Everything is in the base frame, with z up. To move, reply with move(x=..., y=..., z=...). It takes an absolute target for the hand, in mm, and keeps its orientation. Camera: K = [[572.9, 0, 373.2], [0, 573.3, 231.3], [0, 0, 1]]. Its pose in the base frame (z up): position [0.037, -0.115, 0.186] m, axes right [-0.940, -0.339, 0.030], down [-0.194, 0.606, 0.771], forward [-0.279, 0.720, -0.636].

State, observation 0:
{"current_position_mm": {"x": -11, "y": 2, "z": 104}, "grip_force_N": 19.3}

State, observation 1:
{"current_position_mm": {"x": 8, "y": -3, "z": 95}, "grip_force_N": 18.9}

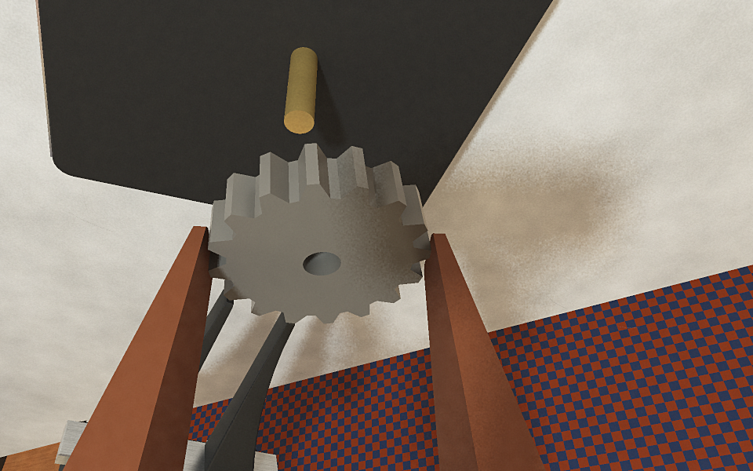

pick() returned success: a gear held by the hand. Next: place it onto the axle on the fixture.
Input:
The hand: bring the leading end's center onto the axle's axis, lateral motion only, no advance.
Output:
move(x=16, y=-6, z=95)
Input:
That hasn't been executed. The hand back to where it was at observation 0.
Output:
move(x=-11, y=2, z=104)
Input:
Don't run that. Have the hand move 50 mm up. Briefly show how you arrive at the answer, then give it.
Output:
Now at {"x": 8, "y": -3, "z": 95}
Move by {"x": 0, "y": 0, "z": 50}
x: 8 + 0 = 8
y: -3 + 0 = -3
z: 95 + 50 = 145
Answer: move(x=8, y=-3, z=145)
